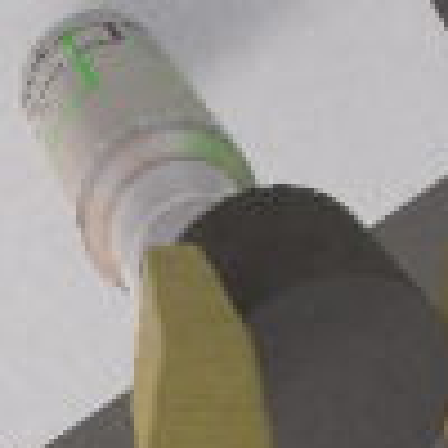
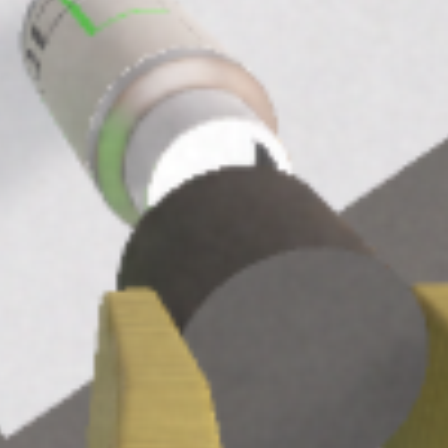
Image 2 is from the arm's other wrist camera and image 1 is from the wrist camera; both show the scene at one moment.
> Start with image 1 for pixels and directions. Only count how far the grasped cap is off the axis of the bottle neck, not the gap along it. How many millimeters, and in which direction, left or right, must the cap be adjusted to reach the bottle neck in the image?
2 mm, left
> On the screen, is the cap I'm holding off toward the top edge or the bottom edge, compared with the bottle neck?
top
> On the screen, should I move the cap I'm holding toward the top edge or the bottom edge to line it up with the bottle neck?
bottom
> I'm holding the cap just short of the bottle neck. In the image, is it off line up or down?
up
